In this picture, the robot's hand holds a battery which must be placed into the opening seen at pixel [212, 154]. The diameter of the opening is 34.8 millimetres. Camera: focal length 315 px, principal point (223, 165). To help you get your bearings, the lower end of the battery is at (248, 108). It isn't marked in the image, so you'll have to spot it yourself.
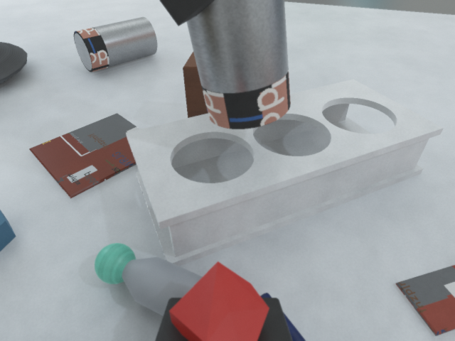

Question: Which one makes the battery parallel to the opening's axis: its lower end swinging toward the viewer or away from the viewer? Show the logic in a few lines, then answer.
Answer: Lower end at (248, 108)
30 mm back along its center line: (237, 30)
If it were straight, that would be at (251, 30)
The difference has a component of 1.3 px away from the viewer
At about 0.89 px/mm, that's 1.3 / 0.89 = 1.5 mm
Its back end leans asin(1.5 / 30) = 3° that way, so its lower end points toward the viewer
So: Away

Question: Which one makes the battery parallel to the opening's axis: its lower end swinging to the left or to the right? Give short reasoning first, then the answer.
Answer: Lower end at (248, 108)
30 mm back along its center line: (237, 30)
If it were straight, that would be at (251, 30)
The difference has a component of 14.2 px to the left
At about 2.91 px/mm, that's 14.2 / 2.91 = 4.9 mm
Its back end leans asin(4.9 / 30) = 9° that way, so its lower end points to the right
So: Left

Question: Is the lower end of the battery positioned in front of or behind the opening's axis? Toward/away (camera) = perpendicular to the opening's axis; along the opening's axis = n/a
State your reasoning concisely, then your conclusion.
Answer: Lower end at (248, 108), opening at (212, 154)
Gap along the axis ≈ 16.6 mm
Pushed straight in, it lands at (247, 142)
Its miss has a component of 12.3 px away from the viewer
Scale that way ≈ 1.39 px/mm
Offset = 12.3 / 1.39 = 8.8 mm
So: Behind
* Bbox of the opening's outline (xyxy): [170, 131, 254, 183]
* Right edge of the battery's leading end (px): (290, 102)
